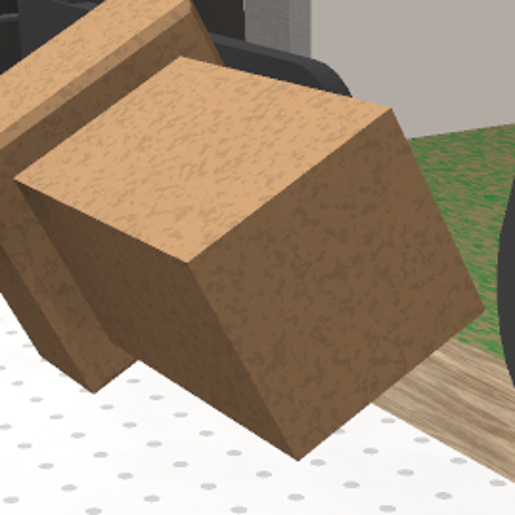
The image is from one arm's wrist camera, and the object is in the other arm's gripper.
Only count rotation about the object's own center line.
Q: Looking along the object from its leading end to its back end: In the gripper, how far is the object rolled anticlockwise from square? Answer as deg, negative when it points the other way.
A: 28
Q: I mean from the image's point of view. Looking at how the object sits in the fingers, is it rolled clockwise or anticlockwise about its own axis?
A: anticlockwise
